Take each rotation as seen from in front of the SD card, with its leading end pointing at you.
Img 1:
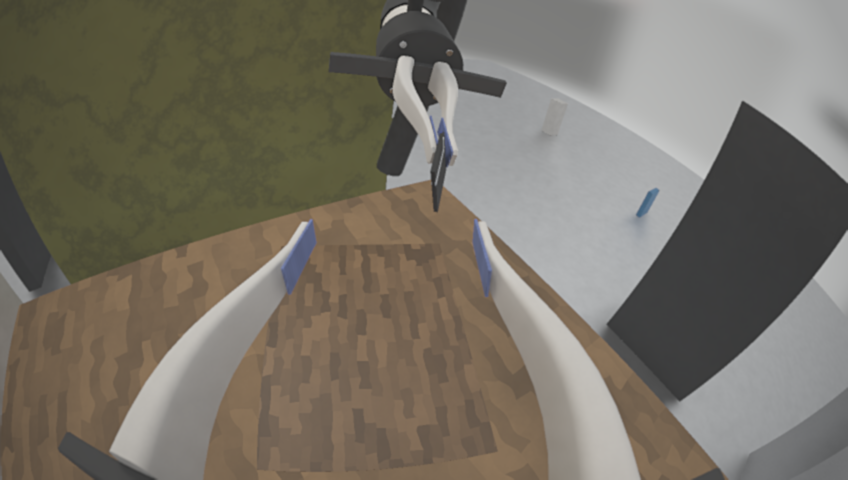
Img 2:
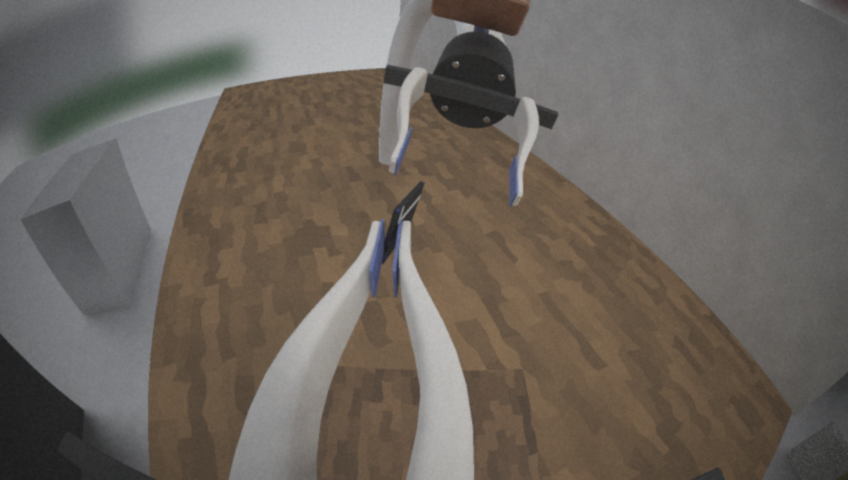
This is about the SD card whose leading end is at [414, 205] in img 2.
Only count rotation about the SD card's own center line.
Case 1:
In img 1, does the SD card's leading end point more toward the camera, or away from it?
toward

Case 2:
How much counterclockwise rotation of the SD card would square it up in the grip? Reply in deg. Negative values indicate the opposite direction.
-18

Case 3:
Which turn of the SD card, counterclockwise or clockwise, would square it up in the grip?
clockwise
